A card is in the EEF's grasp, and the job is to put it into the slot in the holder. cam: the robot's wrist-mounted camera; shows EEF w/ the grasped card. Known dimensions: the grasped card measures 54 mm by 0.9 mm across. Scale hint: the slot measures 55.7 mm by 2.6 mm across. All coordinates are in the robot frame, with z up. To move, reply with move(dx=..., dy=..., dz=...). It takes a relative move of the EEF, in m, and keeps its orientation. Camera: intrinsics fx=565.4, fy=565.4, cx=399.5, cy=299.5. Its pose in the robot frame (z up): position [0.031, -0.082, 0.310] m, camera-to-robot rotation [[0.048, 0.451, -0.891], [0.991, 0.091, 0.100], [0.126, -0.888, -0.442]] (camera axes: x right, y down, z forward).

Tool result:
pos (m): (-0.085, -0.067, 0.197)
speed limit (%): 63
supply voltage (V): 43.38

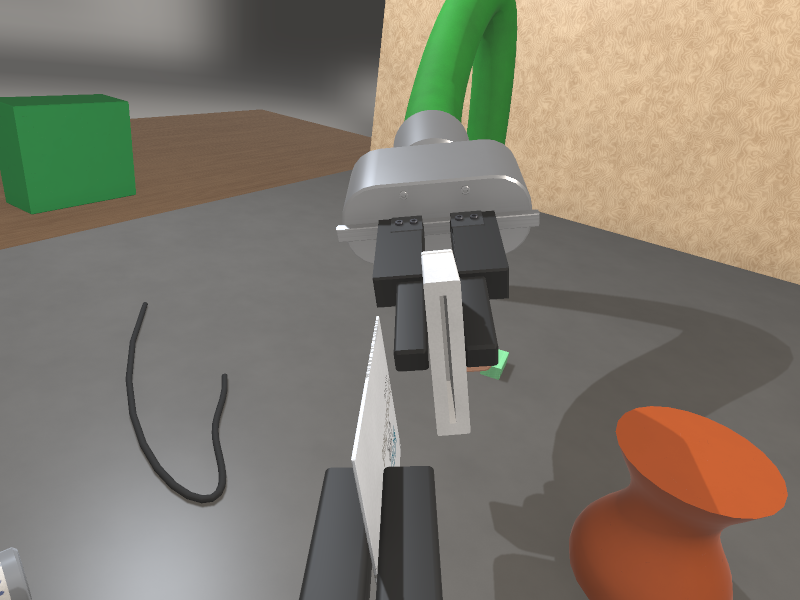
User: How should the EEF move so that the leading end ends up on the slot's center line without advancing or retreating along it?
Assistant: move(dx=0.001, dy=0.022, dz=0.005)
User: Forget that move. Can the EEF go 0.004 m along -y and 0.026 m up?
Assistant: move(dx=0.000, dy=-0.004, dz=0.026)
